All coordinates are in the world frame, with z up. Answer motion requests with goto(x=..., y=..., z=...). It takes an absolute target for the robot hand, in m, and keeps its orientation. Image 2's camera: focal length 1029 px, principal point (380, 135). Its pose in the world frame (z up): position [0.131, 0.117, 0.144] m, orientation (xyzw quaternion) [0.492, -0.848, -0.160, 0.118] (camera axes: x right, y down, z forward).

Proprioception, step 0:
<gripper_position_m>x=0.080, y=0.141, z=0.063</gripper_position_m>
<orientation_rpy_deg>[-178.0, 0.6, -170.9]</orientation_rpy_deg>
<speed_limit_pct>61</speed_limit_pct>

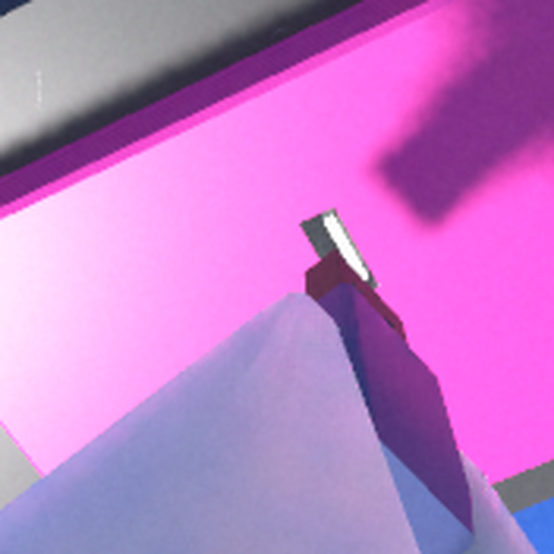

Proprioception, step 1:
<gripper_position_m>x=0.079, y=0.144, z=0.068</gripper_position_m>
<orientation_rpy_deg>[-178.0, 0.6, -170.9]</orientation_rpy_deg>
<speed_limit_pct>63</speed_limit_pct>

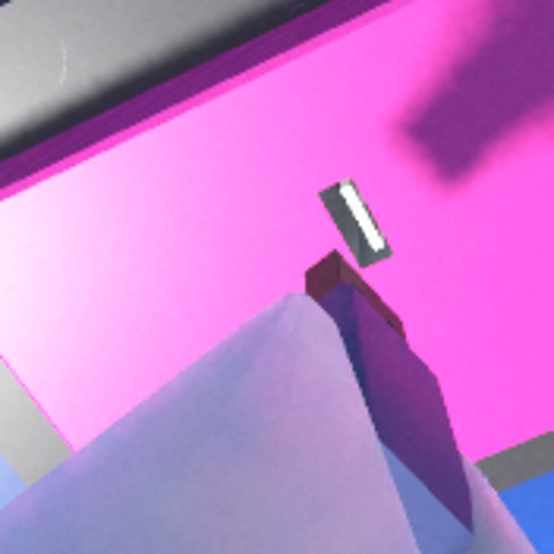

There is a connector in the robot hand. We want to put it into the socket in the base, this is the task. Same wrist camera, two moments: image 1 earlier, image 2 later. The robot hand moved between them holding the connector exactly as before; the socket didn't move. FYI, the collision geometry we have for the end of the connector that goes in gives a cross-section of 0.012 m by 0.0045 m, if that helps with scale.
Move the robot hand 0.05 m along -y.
goto(x=0.079, y=0.094, z=0.068)

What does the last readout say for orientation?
[-178.0, 0.6, -170.9]

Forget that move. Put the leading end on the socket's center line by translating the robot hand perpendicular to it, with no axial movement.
goto(x=0.079, y=0.143, z=0.068)
